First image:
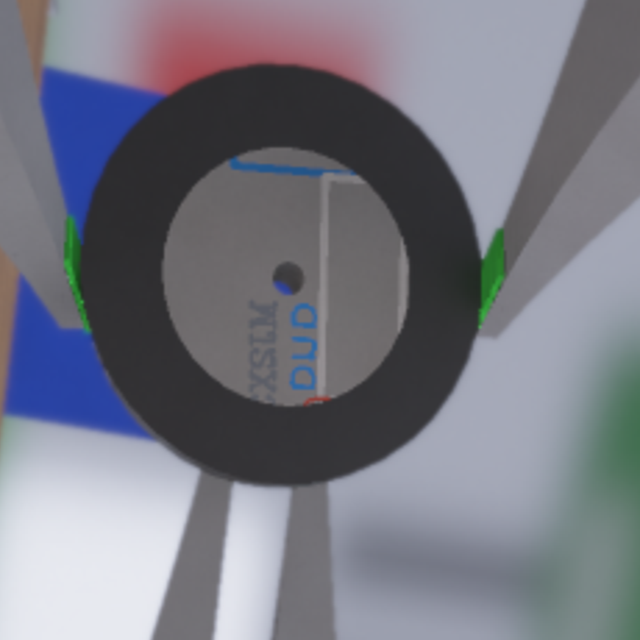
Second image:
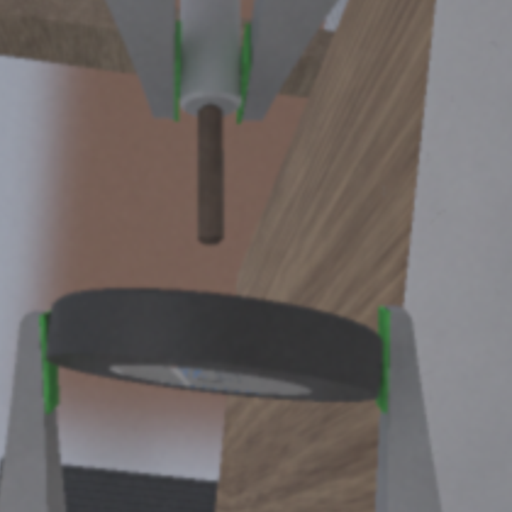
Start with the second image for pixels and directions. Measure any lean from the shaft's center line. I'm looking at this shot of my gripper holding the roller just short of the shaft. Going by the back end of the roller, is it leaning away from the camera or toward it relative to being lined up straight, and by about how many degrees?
Toward the camera, 2°
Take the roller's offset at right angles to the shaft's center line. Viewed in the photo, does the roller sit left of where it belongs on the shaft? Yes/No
No
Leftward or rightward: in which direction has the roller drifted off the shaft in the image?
Rightward
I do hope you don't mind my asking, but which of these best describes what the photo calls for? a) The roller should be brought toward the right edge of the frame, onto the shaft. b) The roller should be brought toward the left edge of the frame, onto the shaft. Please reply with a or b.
b
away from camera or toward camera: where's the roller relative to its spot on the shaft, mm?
away from camera, 11 mm
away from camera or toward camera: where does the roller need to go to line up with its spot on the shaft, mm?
toward camera, 11 mm
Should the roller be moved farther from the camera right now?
No
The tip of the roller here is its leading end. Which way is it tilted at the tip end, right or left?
right
